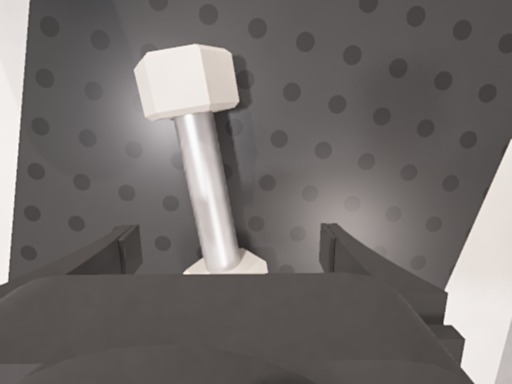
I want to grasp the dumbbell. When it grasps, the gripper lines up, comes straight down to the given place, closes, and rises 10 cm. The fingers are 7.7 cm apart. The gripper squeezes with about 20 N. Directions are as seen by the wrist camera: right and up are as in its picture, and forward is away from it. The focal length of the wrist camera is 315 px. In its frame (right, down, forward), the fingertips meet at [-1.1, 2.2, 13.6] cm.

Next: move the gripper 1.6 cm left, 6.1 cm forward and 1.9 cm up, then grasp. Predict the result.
It slips out of the fingers as they lift.
